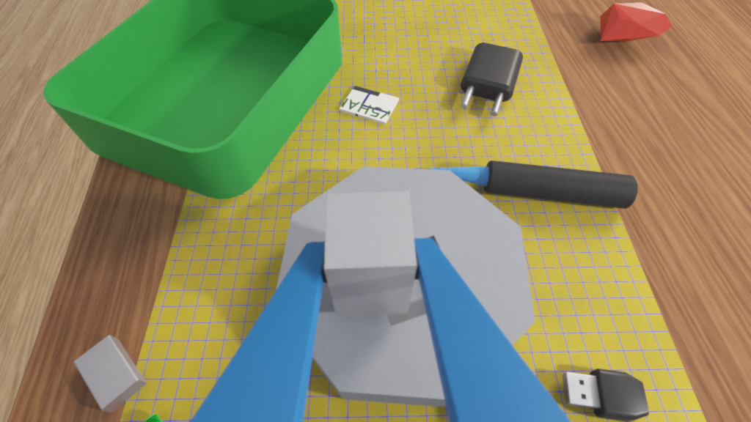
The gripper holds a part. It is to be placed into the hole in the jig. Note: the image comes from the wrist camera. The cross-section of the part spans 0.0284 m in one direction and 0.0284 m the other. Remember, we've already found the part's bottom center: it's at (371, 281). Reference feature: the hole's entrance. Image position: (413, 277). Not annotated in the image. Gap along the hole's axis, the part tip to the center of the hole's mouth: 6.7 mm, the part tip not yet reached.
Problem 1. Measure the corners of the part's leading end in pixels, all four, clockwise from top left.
(337, 251), (402, 249), (407, 313), (336, 315)

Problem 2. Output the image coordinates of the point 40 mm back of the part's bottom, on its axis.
(369, 233)

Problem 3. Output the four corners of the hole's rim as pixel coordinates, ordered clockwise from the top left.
(365, 256), (433, 235), (465, 300), (390, 326)

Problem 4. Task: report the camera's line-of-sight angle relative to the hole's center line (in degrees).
24°

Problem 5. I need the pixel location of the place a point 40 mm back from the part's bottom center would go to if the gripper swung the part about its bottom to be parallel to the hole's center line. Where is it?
(369, 233)

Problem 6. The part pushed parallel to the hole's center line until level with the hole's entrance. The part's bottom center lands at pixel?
(371, 287)

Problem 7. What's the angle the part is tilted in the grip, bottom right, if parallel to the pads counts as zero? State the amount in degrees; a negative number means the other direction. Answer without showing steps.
0

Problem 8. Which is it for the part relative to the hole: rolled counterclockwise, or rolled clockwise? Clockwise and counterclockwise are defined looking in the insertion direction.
Clockwise

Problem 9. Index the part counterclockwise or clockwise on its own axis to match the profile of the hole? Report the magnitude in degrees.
Counterclockwise, 16°

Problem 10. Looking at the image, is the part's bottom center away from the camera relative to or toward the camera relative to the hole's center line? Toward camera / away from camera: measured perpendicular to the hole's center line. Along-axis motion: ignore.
Toward

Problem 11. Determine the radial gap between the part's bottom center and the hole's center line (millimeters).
19.0 mm
